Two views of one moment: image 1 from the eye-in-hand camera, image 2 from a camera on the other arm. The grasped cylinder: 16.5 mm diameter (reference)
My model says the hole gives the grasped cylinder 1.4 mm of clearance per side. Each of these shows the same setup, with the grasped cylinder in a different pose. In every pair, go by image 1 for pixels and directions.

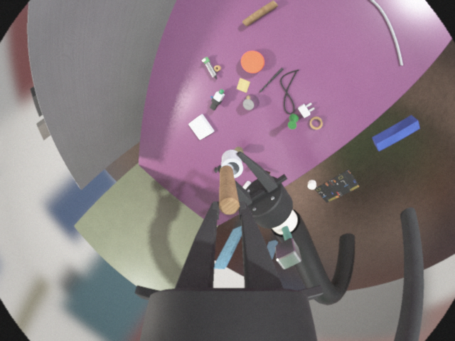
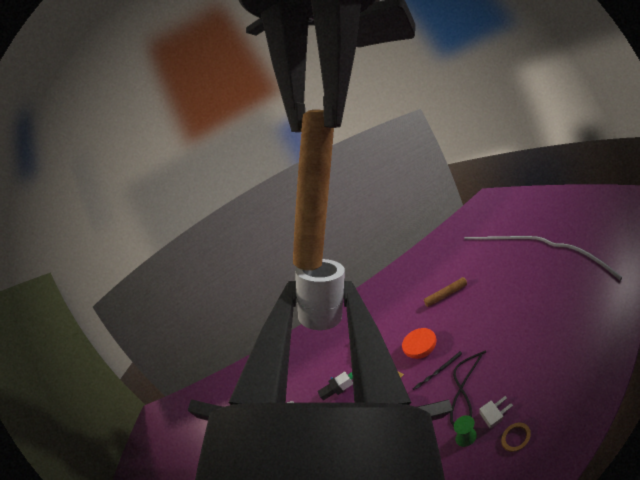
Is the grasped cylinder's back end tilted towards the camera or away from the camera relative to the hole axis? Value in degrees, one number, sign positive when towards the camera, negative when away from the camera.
6
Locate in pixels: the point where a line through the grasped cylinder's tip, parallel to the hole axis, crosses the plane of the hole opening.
(226, 170)

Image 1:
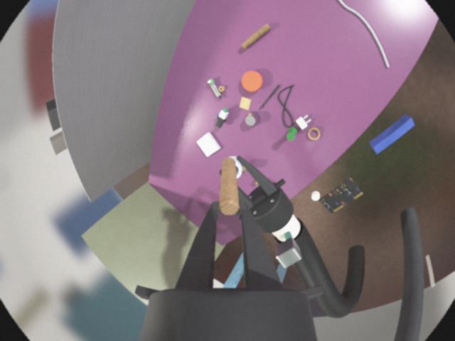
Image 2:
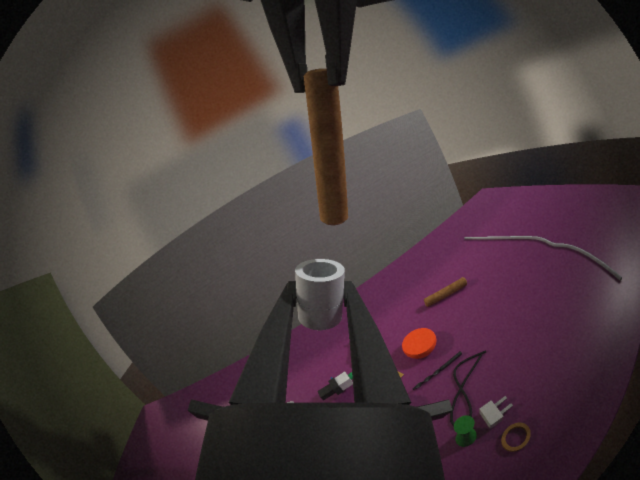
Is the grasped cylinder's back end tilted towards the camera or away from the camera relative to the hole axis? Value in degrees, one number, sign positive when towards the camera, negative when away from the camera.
-11
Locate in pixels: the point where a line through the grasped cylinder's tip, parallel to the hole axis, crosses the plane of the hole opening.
(229, 158)

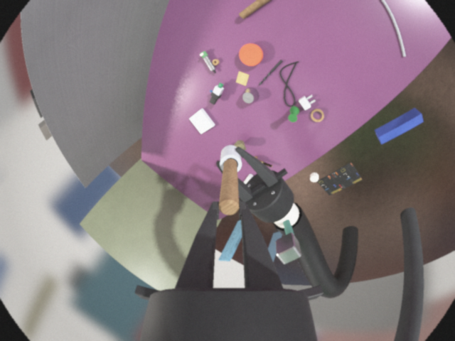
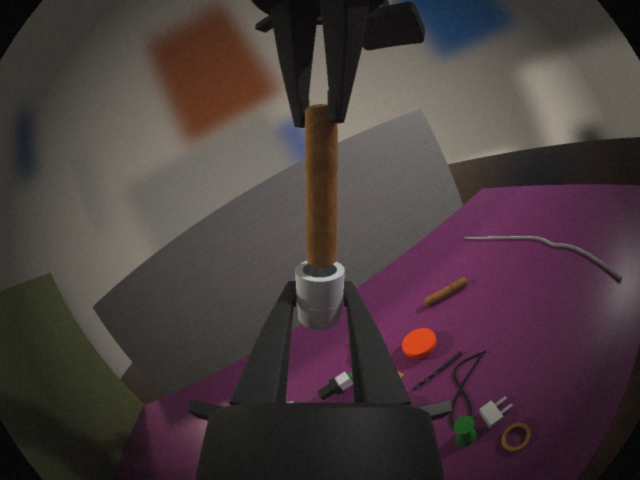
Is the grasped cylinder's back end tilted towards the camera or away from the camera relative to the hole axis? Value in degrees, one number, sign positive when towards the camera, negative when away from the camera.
2
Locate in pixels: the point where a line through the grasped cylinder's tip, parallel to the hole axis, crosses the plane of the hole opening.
(230, 163)

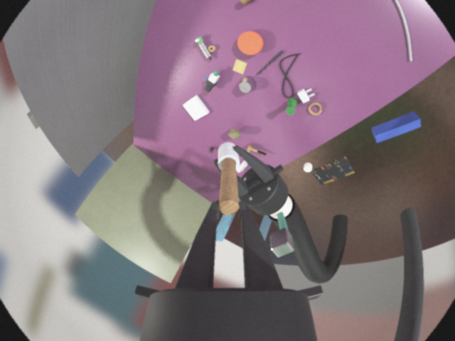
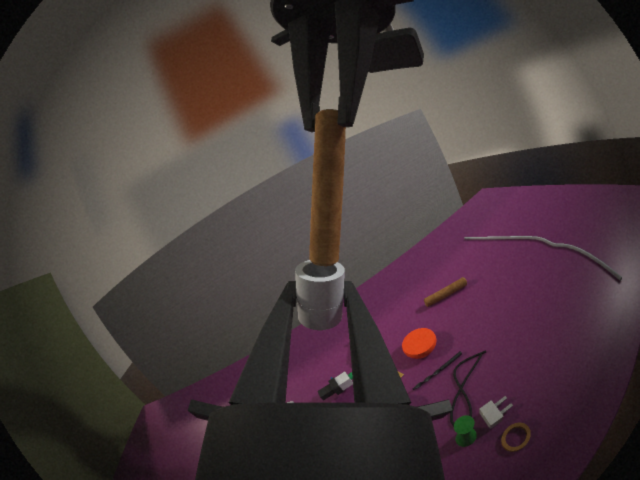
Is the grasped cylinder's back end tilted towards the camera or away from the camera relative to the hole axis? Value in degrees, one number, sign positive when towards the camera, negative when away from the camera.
8
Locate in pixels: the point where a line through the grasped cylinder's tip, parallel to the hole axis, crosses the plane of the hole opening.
(228, 161)
